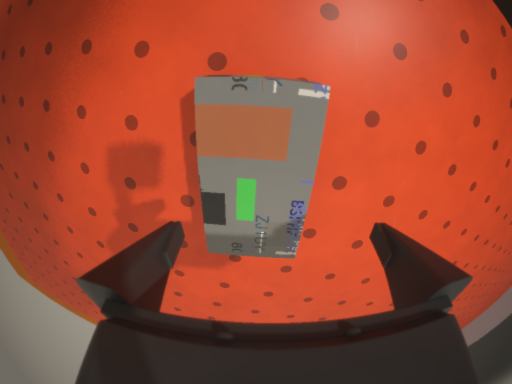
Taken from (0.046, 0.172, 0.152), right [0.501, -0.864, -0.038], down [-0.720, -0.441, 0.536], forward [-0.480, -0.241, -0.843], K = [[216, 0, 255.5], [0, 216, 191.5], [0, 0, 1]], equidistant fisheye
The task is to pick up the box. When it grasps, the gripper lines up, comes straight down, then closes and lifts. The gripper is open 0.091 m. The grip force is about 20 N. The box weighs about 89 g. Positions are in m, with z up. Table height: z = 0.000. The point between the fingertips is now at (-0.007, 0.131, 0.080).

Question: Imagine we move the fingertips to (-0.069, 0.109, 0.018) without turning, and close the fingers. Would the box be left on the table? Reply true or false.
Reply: false

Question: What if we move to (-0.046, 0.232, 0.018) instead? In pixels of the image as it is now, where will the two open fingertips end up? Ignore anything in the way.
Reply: (92, 153) and (186, 146)

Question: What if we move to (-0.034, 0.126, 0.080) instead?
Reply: (179, 261) and (343, 263)

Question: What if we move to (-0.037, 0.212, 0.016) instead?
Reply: (112, 153) and (217, 147)

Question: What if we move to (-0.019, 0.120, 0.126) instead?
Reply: (172, 333) and (397, 326)

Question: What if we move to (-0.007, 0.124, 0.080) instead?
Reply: (197, 235) and (379, 234)

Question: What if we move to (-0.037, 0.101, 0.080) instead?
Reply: (216, 280) and (364, 277)

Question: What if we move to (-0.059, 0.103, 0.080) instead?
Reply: (201, 293) and (338, 294)

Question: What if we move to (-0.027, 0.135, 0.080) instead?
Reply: (166, 247) and (340, 251)
